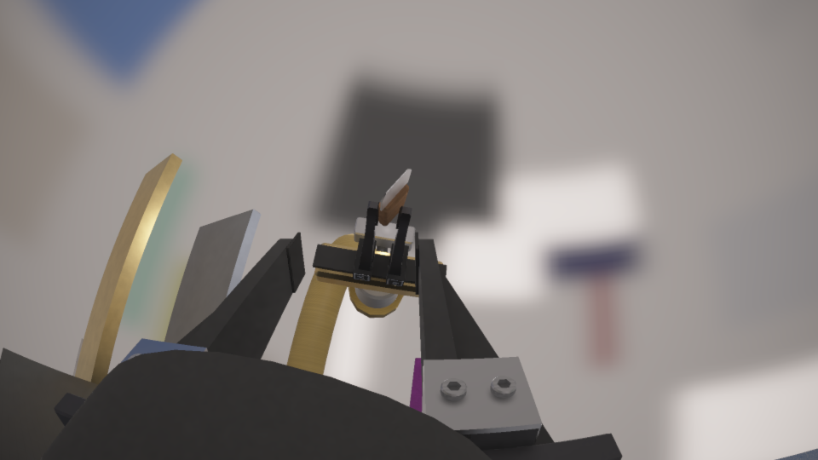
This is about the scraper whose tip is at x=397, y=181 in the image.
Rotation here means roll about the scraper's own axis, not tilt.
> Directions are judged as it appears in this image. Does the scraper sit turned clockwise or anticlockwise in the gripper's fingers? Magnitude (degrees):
Clockwise, 32°
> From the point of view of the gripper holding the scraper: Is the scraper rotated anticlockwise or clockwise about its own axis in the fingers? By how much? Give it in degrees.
Anticlockwise, 32°
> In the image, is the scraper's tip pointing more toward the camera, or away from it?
Toward
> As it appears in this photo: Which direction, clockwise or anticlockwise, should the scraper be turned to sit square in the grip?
Anticlockwise
